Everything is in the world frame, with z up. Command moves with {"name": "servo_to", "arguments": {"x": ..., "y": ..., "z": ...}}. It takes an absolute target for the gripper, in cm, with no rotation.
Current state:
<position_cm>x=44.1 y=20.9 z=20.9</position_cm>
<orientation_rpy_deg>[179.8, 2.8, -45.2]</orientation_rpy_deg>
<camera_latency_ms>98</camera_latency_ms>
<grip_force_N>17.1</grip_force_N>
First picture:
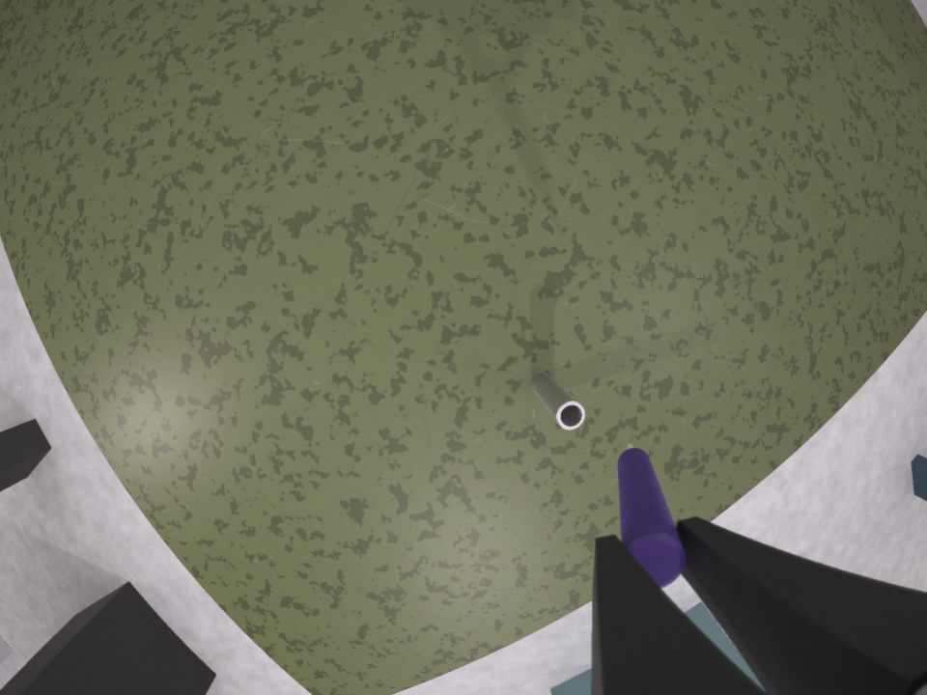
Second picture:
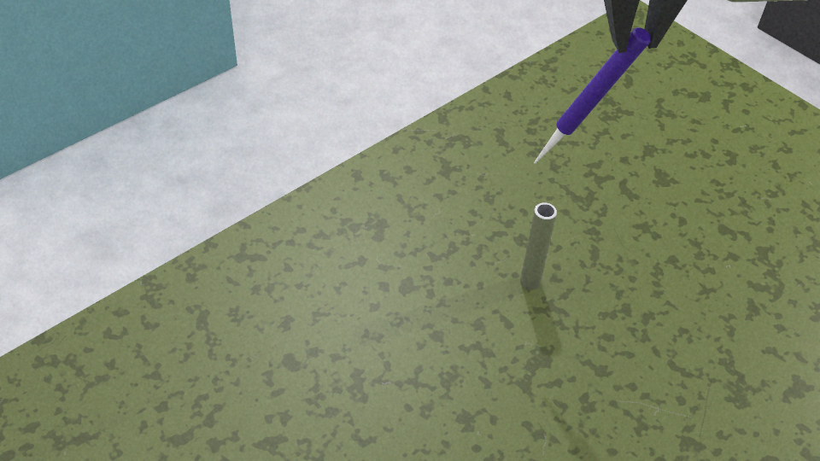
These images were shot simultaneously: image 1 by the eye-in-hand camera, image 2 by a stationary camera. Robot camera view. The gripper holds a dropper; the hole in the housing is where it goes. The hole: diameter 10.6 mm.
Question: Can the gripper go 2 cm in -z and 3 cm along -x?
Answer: {"name": "servo_to", "arguments": {"x": 41.1, "y": 20.9, "z": 18.9}}
